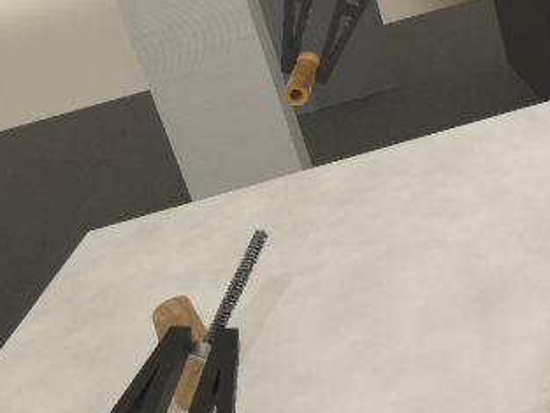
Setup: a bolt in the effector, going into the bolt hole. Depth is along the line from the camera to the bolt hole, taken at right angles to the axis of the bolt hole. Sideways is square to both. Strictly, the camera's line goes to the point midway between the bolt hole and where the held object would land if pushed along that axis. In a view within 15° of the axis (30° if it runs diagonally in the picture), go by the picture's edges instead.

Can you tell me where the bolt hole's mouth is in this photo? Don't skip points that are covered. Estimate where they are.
(296, 95)
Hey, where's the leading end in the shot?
(262, 232)
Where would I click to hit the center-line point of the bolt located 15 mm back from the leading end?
(226, 308)
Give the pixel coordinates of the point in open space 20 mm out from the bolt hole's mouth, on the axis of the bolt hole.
(282, 131)
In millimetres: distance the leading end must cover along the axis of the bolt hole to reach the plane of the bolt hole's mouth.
59 mm
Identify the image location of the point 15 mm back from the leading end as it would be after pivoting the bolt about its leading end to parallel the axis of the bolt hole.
(243, 287)
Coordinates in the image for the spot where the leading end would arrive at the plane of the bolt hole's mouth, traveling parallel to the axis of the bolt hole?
(307, 96)
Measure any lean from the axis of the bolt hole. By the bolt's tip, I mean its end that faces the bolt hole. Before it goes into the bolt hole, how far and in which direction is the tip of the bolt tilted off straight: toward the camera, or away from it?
34° toward the camera
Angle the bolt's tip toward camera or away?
away
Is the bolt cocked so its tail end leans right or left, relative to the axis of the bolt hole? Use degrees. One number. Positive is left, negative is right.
6
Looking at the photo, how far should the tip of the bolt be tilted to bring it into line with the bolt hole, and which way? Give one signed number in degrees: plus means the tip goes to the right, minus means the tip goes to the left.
-6°
